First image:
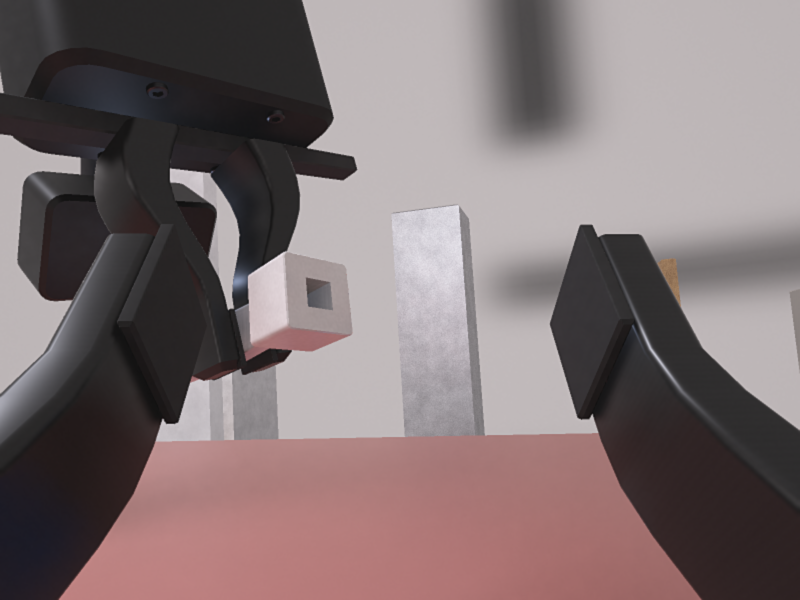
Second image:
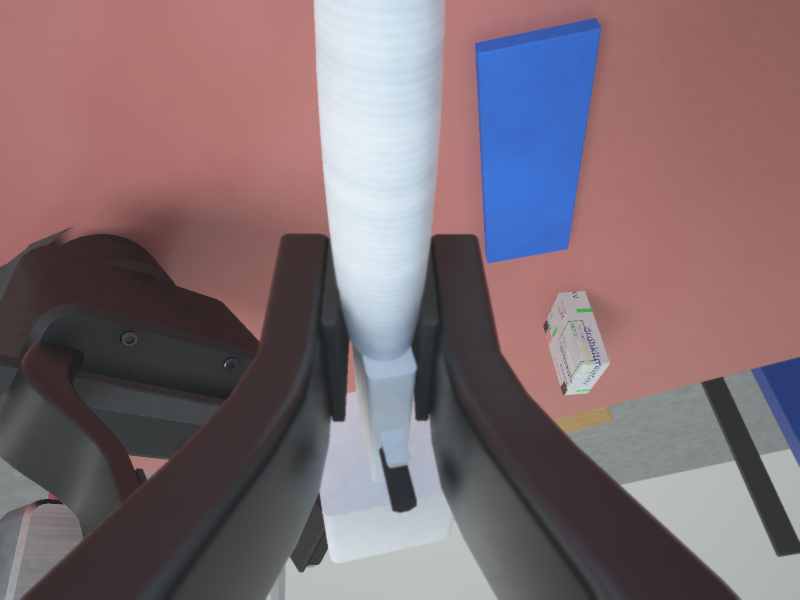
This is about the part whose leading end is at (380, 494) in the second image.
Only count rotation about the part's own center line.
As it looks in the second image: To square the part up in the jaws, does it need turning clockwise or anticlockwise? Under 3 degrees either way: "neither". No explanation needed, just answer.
Clockwise

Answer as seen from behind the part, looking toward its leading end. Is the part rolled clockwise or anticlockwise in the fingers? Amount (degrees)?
11 degrees anticlockwise

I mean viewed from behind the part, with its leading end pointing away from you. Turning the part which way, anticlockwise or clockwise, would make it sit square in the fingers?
Clockwise

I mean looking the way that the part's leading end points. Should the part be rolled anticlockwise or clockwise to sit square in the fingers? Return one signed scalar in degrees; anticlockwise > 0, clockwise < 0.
-11
